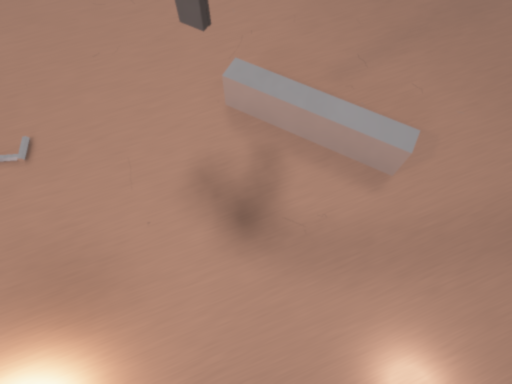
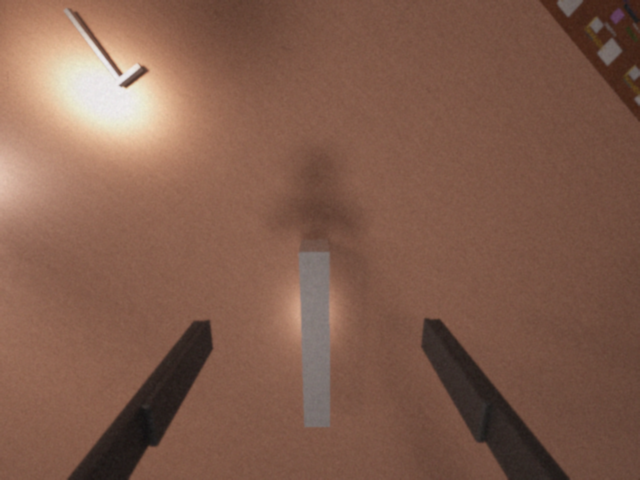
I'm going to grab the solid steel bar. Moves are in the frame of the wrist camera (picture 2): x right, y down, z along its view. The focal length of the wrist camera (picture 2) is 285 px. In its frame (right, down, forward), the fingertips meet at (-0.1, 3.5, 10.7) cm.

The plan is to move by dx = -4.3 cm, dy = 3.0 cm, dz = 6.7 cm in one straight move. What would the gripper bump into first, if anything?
Nothing

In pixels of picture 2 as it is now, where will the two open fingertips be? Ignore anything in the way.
(182, 347) and (312, 346)
